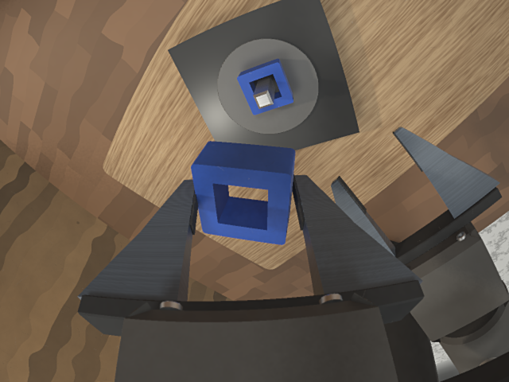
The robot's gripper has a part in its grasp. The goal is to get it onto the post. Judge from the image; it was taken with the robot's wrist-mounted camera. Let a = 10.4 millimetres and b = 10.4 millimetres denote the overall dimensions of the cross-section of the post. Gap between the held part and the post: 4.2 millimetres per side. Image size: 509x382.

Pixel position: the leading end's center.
(250, 180)
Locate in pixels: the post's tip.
(263, 100)
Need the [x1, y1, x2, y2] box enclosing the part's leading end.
[206, 140, 295, 216]
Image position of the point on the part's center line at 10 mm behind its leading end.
(244, 196)
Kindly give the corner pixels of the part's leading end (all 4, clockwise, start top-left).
(206, 140), (295, 148), (289, 216), (214, 206)
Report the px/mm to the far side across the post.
1.4
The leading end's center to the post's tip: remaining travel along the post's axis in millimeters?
86.7 mm
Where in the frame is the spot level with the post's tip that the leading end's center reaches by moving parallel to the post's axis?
(265, 104)
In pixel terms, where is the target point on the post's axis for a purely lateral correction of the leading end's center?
(247, 174)
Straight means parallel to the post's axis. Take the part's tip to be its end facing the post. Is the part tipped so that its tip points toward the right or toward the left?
Its tip points toward the right.
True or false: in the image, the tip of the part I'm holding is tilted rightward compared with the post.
True
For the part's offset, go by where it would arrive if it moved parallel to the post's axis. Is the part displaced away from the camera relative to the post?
Yes
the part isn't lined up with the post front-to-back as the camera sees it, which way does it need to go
forward, toward the camera
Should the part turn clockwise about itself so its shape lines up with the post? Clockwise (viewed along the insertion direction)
No
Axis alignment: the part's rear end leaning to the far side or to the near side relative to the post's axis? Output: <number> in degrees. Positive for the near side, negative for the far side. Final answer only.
-2
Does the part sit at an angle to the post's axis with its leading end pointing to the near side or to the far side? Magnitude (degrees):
2 deg to the near side
